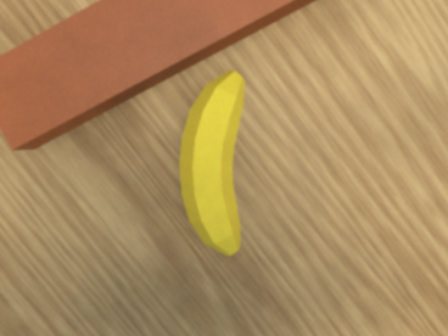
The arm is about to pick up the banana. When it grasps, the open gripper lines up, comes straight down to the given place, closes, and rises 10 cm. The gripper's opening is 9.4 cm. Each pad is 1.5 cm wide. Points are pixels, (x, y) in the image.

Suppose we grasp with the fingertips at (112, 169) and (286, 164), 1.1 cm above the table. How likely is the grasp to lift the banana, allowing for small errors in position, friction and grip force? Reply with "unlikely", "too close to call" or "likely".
too close to call
